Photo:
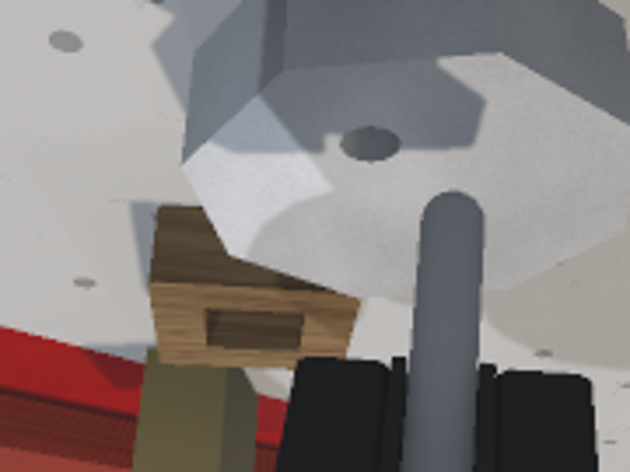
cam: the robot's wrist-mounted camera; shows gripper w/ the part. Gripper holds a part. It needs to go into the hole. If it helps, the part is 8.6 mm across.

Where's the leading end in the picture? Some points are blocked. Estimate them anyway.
[454, 195]

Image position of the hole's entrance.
[370, 144]

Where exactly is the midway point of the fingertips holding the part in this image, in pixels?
[441, 391]

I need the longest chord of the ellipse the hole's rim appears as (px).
61

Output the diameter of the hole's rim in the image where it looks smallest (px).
35

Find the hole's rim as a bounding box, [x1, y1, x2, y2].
[340, 126, 400, 161]

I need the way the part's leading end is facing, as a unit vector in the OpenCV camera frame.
[0.08, -0.90, 0.44]

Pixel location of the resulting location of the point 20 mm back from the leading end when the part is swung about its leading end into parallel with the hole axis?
[460, 330]

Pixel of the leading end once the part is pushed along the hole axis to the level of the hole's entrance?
[451, 126]

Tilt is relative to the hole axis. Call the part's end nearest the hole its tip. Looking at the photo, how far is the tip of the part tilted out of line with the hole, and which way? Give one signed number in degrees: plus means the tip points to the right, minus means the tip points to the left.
5°

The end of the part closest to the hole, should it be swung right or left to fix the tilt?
It should be swung left.

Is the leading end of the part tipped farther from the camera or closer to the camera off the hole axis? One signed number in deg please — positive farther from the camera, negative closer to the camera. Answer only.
-3

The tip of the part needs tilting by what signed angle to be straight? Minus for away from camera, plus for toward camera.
-3°

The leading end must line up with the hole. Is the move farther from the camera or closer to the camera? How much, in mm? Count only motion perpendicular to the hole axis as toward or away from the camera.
4.0 mm farther

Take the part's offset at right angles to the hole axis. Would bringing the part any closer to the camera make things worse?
Yes

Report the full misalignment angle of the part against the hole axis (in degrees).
6
